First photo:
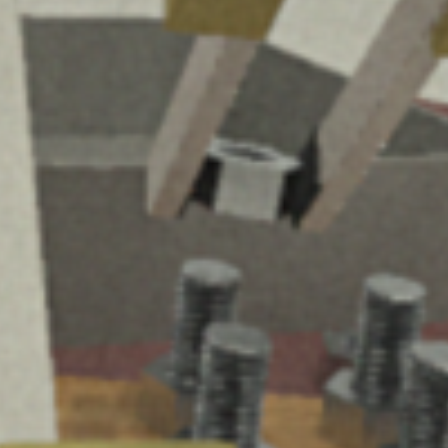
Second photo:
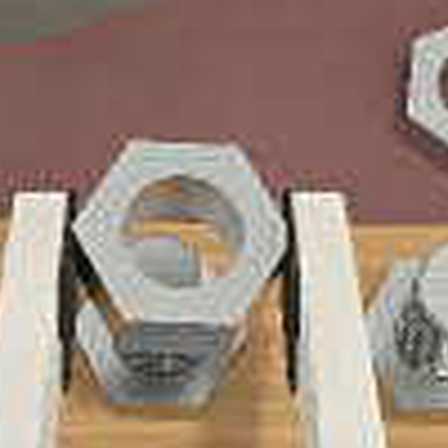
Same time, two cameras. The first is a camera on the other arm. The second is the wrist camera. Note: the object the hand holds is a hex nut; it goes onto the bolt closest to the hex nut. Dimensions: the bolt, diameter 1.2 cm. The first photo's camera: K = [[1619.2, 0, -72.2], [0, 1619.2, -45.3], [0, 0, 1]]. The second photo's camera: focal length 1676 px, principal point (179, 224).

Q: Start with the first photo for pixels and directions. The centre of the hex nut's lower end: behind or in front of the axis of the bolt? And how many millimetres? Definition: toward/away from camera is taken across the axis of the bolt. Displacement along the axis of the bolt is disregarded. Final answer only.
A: 2.2 mm in front
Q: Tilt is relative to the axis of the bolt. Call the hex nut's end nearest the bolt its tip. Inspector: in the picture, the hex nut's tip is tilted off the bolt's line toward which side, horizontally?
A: Left
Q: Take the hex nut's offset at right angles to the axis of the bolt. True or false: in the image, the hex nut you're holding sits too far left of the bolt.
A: False
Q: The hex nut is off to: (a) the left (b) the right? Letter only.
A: b
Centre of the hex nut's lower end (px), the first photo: (234, 205)
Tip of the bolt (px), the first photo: (210, 269)
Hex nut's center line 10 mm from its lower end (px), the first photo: (244, 154)
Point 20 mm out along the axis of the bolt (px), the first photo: (222, 170)
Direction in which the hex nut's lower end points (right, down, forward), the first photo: [-0.17, 0.98, 0.09]
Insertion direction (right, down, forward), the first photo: [-0.08, 0.98, 0.16]
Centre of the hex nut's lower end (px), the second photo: (175, 267)
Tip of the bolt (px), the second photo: (154, 280)
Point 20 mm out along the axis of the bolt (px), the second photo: (148, 225)
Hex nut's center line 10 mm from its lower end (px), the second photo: (182, 232)
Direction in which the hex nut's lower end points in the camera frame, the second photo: [-0.08, 0.38, 0.92]
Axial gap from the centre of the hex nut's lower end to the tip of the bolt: 14.2 mm
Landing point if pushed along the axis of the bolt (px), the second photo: (177, 303)
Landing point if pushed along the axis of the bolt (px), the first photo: (226, 276)
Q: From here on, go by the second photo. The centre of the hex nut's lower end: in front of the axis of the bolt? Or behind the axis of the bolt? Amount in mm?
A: 3.0 mm in front
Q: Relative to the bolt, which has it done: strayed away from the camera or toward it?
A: toward
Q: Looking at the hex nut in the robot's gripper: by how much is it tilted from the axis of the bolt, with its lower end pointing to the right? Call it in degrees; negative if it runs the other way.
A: -6
